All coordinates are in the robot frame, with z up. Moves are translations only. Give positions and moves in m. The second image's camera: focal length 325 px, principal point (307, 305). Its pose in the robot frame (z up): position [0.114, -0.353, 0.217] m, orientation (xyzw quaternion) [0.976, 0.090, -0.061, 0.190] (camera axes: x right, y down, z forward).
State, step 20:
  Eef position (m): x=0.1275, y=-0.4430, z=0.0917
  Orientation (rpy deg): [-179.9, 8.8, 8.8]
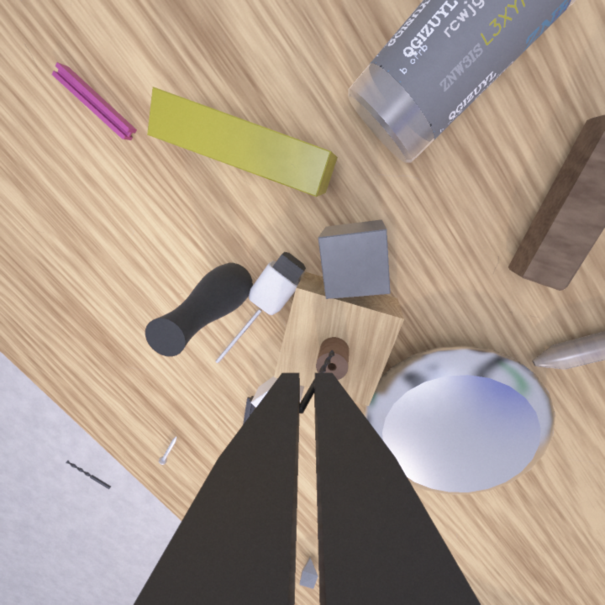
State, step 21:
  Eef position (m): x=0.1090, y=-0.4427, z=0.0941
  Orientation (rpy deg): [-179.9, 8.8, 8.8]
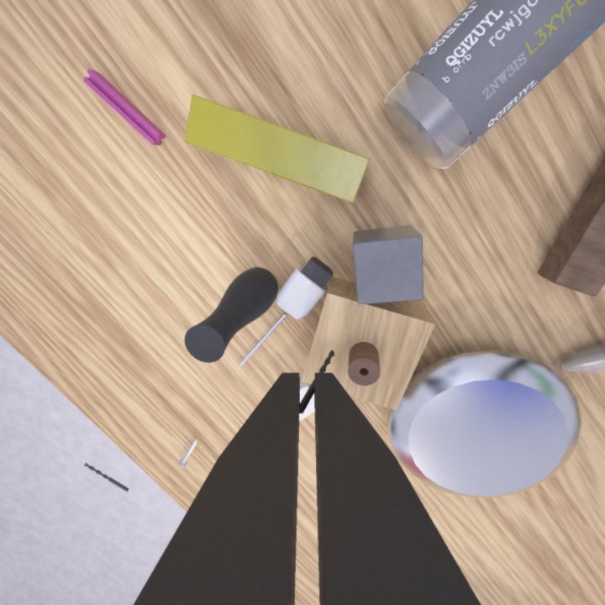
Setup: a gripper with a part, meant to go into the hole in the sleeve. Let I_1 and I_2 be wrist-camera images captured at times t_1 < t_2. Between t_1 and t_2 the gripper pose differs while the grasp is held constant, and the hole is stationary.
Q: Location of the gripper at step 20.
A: x=0.1275, y=-0.4430, z=0.0917
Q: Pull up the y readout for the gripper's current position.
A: -0.4427 m
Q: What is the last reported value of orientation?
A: [-179.9, 8.8, 8.8]
